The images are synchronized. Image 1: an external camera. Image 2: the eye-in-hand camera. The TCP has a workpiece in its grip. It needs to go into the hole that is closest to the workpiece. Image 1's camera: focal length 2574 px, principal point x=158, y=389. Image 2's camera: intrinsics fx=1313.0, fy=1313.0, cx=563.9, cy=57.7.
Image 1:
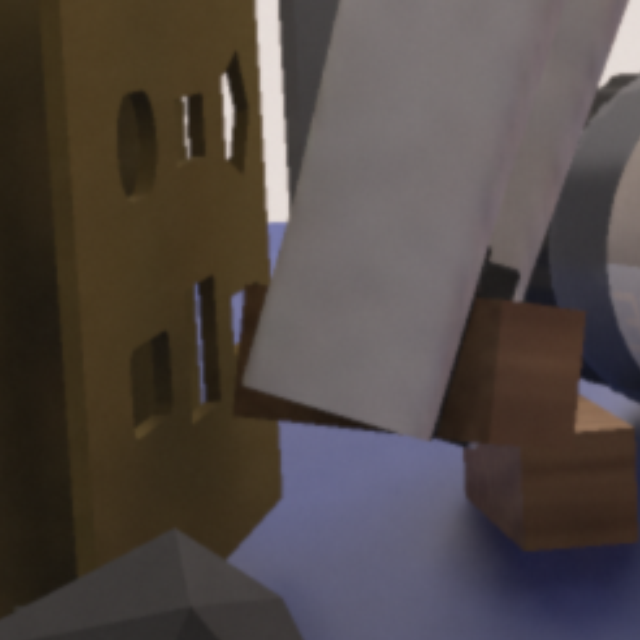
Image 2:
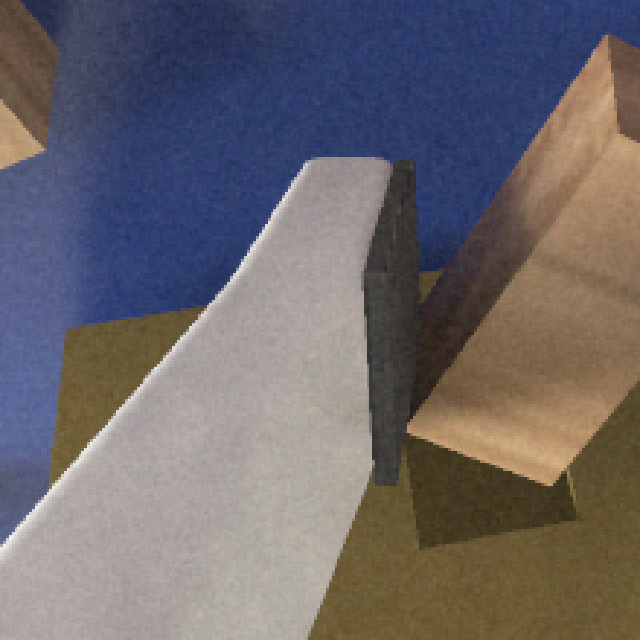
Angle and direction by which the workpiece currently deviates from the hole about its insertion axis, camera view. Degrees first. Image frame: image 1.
12° clockwise

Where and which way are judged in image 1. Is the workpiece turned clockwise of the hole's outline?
Yes.

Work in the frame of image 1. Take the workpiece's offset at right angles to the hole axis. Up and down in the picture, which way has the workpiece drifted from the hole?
Down

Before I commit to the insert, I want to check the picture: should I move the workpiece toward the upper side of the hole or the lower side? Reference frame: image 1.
Move it toward the upper side in the picture.

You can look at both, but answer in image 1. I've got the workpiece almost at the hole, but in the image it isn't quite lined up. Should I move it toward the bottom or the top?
top

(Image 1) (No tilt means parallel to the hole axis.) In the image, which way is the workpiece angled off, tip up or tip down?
Tip up

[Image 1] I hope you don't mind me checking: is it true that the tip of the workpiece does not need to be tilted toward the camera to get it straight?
No

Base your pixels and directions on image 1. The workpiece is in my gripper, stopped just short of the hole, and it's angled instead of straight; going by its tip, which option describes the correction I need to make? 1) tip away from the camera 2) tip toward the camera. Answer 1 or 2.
2
